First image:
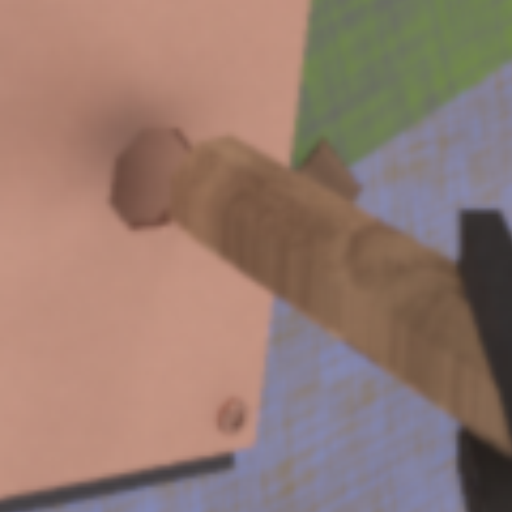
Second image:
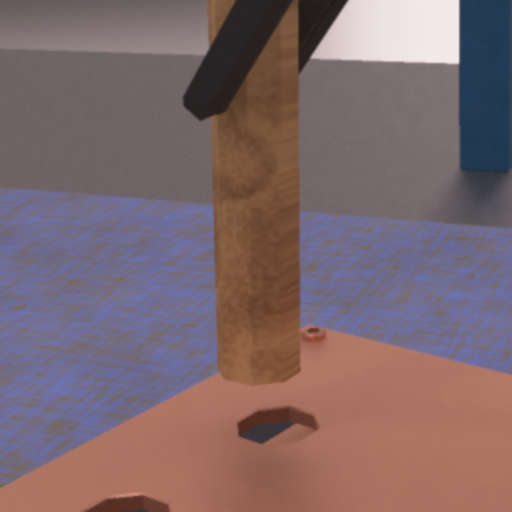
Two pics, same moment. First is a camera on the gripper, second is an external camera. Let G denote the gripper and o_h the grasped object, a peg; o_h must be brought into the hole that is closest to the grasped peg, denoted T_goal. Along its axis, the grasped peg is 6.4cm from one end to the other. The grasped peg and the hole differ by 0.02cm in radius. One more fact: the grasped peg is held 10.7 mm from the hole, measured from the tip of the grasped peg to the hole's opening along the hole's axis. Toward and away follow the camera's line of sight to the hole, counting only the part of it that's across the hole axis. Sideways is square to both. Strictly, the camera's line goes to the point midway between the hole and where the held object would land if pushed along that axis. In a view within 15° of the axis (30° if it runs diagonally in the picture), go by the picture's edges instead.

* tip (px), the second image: (259, 370)
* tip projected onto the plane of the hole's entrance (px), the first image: (168, 165)
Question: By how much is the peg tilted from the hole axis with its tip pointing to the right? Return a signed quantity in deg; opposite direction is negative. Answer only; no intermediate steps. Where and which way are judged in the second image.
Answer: -2.5
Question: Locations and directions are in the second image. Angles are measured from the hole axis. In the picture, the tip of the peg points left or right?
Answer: left
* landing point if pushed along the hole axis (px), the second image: (262, 426)
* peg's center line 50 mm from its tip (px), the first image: (474, 350)
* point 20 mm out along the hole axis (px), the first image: (240, 222)
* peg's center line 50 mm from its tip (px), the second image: (253, 78)
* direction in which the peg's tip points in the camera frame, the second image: [0.01, 0.95, 0.30]
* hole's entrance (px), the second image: (277, 424)
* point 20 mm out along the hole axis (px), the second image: (270, 318)
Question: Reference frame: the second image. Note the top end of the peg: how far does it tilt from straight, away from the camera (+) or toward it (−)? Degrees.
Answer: 3.1°
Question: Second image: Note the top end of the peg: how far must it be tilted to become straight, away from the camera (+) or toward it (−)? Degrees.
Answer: -3.1°
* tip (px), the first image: (211, 186)
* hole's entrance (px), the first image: (155, 179)
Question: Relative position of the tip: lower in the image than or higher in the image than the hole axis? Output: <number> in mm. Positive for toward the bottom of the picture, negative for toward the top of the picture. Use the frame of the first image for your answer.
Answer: -2.4
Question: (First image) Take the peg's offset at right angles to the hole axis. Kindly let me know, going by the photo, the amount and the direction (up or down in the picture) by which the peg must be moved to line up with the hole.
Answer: Down, 2.4 mm
